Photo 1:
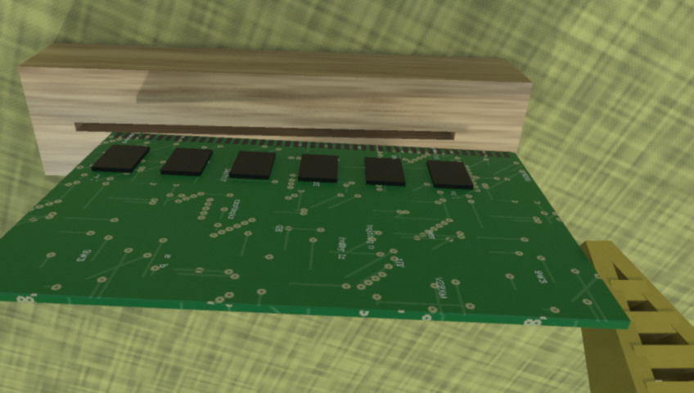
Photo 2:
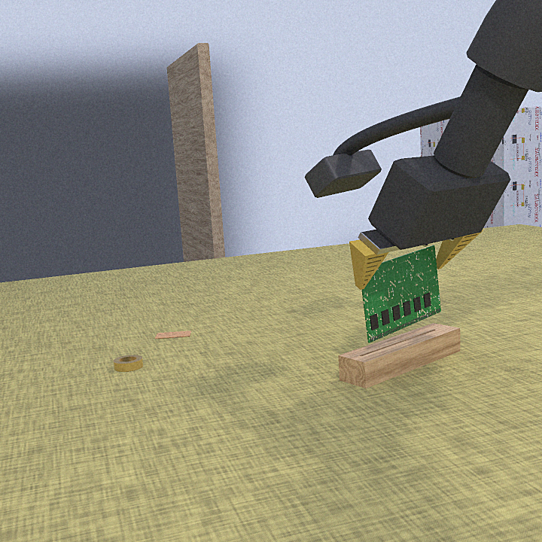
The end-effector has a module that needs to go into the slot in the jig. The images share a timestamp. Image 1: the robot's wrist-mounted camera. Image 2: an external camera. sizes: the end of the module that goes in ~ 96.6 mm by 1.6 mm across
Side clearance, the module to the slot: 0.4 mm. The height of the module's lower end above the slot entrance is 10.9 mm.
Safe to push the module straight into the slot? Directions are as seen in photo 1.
Not yet. Tilt the module's tail end 4 deg right and 2 deg away from the camera, pivoting on its leading end. Shift the module 11.3 mm left and 2.2 mm away from the camera. Then slide it straight in.
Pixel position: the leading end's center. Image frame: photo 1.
[314, 144]
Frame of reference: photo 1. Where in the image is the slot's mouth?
[269, 131]
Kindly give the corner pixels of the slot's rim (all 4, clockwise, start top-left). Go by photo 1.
[81, 122], [449, 131], [447, 140], [83, 131]
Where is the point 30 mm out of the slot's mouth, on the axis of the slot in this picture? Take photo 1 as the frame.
[261, 188]
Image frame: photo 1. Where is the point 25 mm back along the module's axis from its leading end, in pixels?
[308, 192]
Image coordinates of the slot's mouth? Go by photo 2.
[399, 342]
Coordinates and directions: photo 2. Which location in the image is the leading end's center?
[406, 326]
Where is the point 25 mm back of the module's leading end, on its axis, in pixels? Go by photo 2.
[403, 298]
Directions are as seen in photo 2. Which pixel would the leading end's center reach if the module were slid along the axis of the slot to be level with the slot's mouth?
[406, 338]
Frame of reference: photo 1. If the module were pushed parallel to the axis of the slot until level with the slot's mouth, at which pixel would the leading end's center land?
[313, 126]
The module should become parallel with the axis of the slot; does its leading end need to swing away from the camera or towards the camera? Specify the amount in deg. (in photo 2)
2 deg towards
